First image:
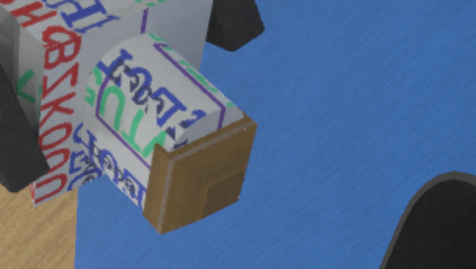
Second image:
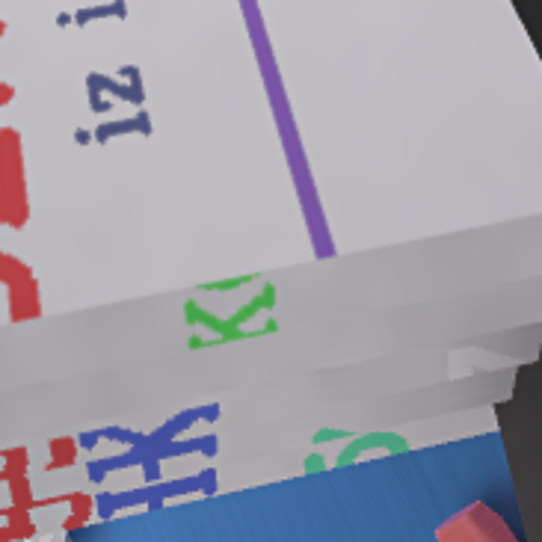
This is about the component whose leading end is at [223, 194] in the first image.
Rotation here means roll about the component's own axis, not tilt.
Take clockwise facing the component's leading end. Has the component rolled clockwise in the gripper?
yes
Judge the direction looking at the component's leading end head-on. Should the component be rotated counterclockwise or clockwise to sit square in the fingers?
counterclockwise
